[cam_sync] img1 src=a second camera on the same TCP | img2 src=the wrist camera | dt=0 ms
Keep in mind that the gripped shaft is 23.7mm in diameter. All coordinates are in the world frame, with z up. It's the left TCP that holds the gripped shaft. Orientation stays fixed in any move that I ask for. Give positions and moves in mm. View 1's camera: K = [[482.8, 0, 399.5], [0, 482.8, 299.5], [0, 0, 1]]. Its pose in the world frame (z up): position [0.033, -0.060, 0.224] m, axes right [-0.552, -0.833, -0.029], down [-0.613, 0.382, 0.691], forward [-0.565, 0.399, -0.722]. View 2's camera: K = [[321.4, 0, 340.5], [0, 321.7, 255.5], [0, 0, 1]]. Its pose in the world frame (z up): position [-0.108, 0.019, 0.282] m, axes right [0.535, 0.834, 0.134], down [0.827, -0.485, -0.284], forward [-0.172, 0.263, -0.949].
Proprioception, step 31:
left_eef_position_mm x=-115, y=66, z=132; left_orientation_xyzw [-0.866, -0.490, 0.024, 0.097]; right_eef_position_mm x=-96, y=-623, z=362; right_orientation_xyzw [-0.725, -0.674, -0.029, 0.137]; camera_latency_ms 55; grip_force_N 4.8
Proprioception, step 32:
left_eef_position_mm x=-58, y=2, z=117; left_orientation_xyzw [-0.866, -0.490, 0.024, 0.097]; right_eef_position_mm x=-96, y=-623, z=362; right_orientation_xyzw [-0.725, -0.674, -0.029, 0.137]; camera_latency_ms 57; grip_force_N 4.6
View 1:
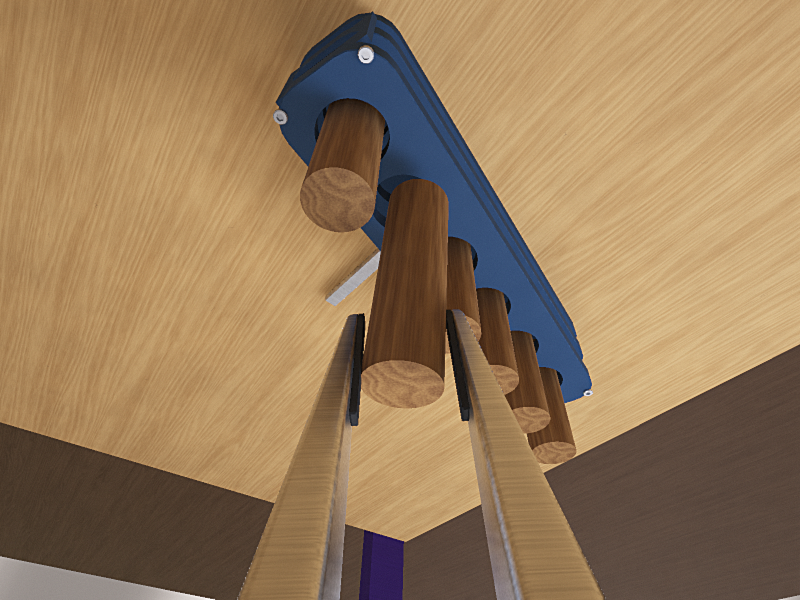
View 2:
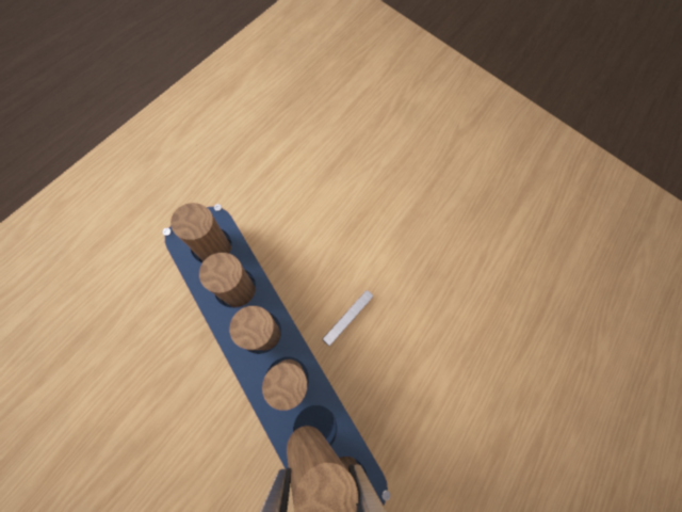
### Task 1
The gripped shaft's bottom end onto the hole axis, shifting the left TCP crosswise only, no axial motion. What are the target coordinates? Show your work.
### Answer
Now at x=-58, y=2, z=117
Move by x=-3, y=9, z=0
x: -58 - 3 = -61
y: 2 + 9 = 11
z: 117 + 0 = 117
So: x=-61, y=11, z=117
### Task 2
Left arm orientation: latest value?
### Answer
[-0.866, -0.490, 0.024, 0.097]
